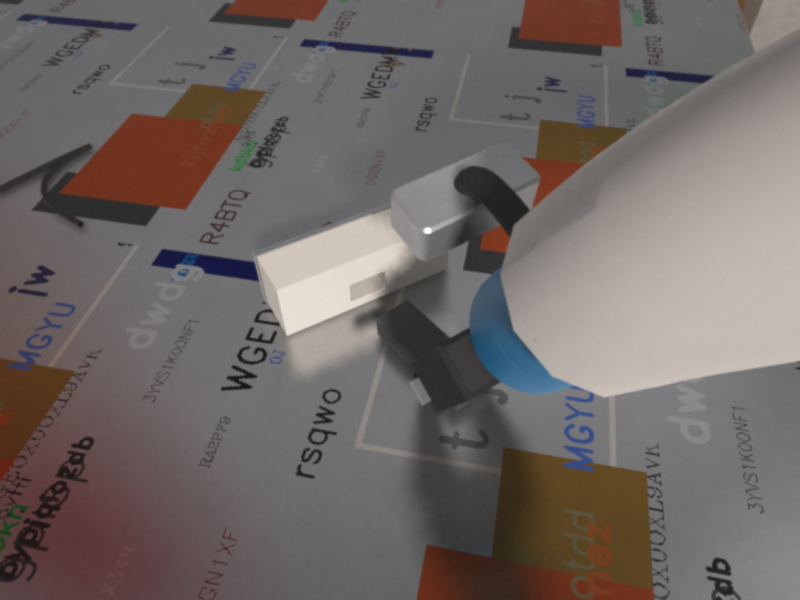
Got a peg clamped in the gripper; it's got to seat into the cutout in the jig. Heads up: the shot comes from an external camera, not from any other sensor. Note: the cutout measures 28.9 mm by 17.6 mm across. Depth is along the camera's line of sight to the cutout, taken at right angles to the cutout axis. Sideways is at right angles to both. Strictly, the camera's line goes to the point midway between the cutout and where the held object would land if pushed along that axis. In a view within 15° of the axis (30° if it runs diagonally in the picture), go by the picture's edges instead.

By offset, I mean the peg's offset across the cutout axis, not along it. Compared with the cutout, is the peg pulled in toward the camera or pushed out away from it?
Pushed out
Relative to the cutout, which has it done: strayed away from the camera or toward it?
away
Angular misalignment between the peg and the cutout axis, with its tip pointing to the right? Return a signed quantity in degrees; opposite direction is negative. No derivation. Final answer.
-9
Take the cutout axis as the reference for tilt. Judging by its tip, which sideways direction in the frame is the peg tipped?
Left
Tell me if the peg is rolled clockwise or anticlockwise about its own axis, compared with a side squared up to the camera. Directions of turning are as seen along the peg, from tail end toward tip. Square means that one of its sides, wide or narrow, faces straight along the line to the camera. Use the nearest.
clockwise
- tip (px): (392, 316)
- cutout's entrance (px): (368, 286)
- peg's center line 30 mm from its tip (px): (419, 341)
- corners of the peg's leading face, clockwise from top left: (376, 319), (406, 300), (406, 313), (378, 332)
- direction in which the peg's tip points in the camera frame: [-0.63, -0.57, 0.53]
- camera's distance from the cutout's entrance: 45.8 cm
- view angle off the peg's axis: 58 deg
